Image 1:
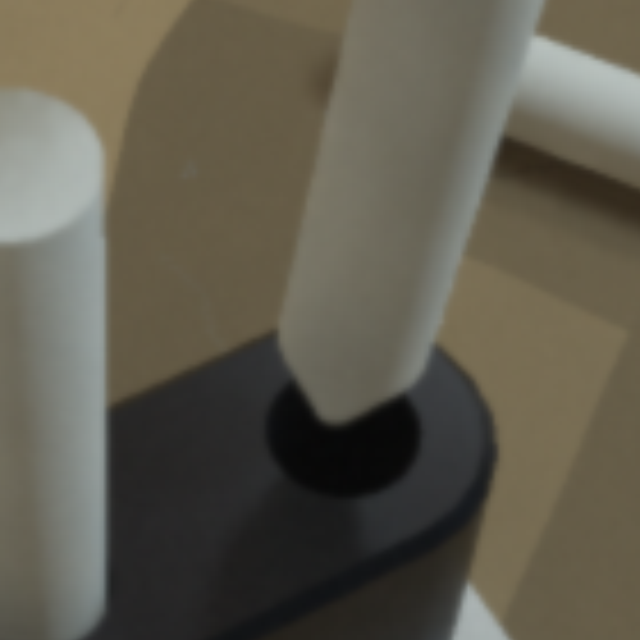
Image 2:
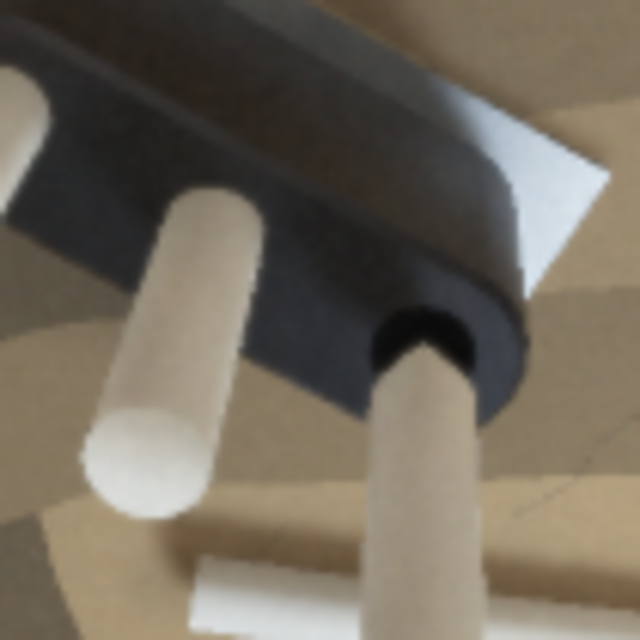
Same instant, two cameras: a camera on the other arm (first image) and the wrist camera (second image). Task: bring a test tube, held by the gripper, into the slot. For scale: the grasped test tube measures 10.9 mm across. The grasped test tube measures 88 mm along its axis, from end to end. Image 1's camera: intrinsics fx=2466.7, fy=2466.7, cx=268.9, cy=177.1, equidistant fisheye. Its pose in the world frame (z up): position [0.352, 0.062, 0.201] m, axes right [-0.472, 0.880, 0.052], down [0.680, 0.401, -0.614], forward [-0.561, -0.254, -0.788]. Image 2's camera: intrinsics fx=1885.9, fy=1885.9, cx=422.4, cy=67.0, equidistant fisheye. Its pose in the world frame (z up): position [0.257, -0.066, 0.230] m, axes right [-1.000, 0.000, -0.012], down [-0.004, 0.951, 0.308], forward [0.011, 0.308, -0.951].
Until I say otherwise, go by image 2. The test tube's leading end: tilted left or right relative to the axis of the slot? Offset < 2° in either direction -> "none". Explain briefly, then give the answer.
Leading end at [422, 356]
30 mm back along its center line: [422, 517]
If it were straight, that would be at [419, 498]
The difference has a component of 4.4 px right
At about 10.56 px/mm, that's 4.4 / 10.56 = 0.4 mm
Its tail end leans asin(0.4 / 30) = 1° that way, so its leading end points left
Final answer: none
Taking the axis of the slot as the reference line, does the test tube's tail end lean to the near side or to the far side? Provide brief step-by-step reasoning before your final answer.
If it were straight, the test tube would be seen about 27° from end-on
It's seen about 31° from end-on
Its tail end leans 31 - 27 = 4° to the far side, so its leading end points to the near side
Final answer: far side
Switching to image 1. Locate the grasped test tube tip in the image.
[334, 408]
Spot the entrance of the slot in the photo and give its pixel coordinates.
[343, 430]
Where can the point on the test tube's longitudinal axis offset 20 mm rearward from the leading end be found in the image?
[376, 256]
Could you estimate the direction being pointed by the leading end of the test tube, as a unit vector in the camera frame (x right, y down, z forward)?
[-0.12, 0.59, 0.80]
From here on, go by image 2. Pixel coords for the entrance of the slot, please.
[423, 354]
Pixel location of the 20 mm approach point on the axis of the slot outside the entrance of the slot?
[420, 443]
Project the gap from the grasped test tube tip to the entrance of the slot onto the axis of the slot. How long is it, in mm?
2.4 mm
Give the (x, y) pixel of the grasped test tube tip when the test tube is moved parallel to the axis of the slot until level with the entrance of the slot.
[423, 346]
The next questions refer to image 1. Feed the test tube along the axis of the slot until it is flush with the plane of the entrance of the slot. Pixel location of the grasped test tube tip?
[331, 425]
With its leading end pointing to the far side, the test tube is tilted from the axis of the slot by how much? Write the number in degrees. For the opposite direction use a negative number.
1
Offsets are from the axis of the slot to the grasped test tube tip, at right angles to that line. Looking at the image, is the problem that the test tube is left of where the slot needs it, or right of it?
It's left of it.
